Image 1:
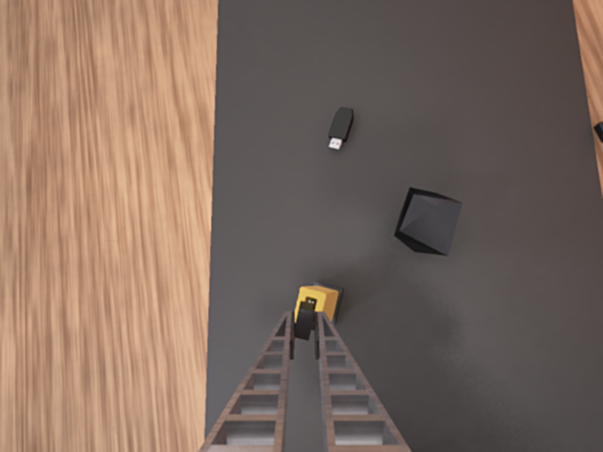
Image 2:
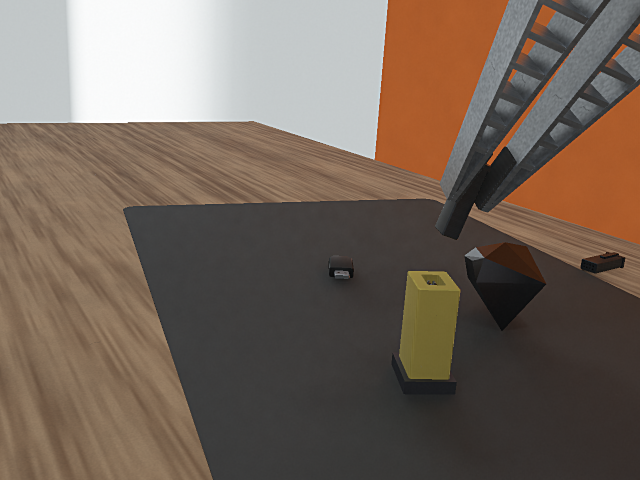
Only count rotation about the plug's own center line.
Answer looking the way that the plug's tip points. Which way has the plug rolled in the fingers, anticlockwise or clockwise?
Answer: clockwise
